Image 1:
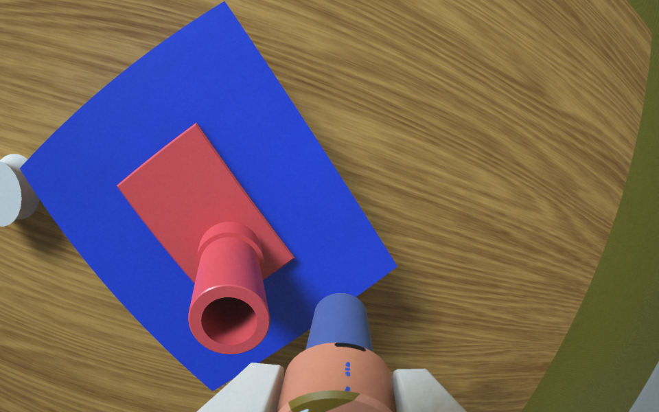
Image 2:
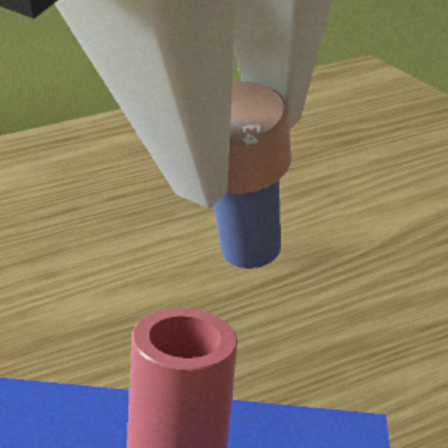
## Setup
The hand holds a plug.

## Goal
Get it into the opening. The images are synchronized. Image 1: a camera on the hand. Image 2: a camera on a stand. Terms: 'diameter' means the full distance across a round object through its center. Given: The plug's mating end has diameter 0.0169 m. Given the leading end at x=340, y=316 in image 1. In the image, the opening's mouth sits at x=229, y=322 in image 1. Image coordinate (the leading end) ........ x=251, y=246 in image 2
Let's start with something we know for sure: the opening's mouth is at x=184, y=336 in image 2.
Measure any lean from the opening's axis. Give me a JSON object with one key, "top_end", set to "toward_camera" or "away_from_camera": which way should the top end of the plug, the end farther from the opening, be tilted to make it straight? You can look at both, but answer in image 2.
{"top_end": "away_from_camera"}
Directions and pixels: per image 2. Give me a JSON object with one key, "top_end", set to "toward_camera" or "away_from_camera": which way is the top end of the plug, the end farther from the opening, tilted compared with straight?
{"top_end": "toward_camera"}
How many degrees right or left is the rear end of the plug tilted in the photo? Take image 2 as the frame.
8° left.
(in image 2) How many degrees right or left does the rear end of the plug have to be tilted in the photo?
8° right.
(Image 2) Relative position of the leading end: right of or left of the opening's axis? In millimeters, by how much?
right, 14.5 mm
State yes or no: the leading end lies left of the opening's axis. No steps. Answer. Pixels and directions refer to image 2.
no
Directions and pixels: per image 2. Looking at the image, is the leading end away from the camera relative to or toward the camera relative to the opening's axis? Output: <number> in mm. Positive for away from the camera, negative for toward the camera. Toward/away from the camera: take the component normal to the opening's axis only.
29.2
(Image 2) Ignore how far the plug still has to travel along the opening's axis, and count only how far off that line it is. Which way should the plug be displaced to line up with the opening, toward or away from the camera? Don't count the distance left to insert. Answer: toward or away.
toward
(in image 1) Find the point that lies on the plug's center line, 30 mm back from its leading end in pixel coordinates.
x=337, y=385
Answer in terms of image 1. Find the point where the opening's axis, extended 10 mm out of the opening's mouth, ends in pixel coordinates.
x=229, y=340
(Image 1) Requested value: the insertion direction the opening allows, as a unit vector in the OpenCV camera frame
[-0.24, -0.22, 0.94]
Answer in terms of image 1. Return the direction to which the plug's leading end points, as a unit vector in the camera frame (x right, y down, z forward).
[0.05, -0.24, 0.97]
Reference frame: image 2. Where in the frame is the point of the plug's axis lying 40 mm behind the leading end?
x=238, y=127
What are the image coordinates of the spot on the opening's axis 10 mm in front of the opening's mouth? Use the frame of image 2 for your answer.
x=187, y=301
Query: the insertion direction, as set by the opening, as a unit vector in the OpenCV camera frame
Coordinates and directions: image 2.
[-0.03, 0.89, 0.46]
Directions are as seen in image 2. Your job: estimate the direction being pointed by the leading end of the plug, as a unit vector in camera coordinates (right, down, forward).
[0.14, 0.75, 0.65]
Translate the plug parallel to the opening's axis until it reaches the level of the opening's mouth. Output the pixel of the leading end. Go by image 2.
x=248, y=277
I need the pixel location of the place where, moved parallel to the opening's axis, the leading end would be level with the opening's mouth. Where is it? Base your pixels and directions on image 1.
x=332, y=301
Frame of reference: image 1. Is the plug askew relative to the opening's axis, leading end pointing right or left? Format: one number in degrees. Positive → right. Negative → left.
17
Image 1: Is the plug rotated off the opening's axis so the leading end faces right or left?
right
